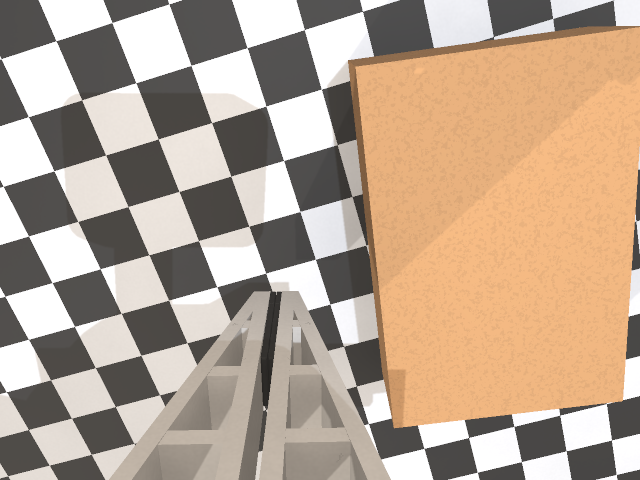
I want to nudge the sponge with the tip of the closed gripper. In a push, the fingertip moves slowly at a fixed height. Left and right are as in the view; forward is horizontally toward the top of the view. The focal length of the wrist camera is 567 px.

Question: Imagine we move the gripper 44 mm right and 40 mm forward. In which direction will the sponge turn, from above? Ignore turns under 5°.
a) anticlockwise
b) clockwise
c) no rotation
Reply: b

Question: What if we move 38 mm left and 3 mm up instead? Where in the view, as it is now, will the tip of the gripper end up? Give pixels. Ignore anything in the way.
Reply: (131, 317)
